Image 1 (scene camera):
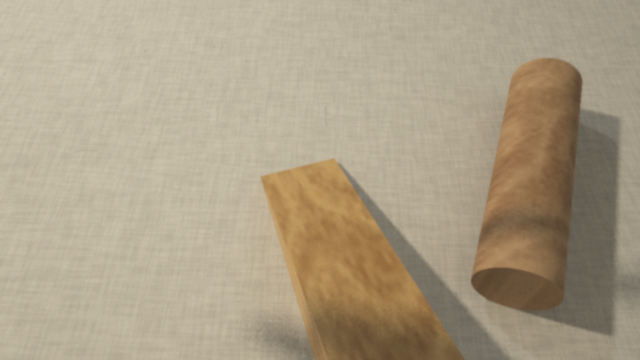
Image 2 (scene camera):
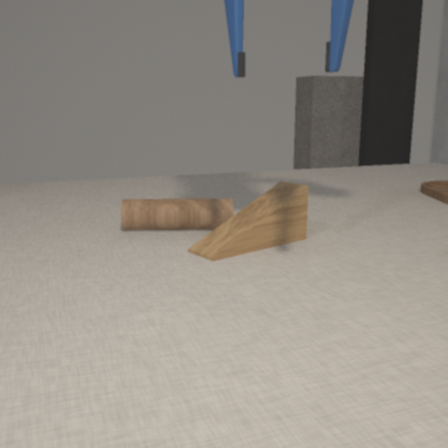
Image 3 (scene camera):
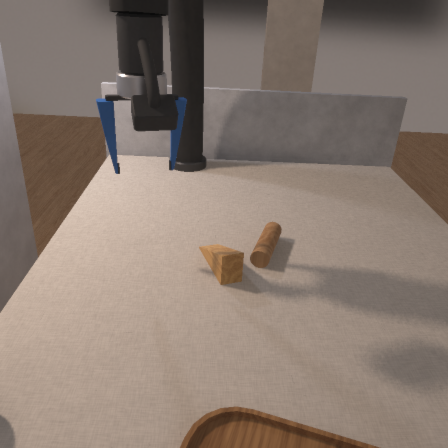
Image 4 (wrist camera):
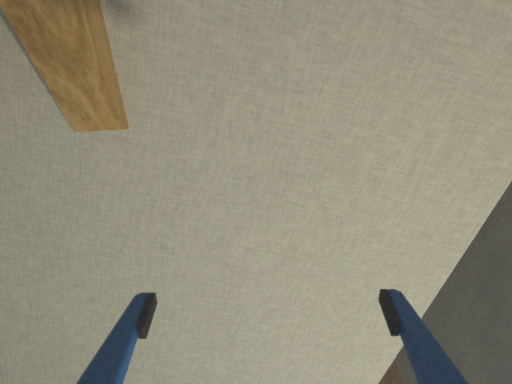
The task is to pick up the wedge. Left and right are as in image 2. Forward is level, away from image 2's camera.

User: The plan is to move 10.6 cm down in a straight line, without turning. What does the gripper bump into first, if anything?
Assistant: Nothing
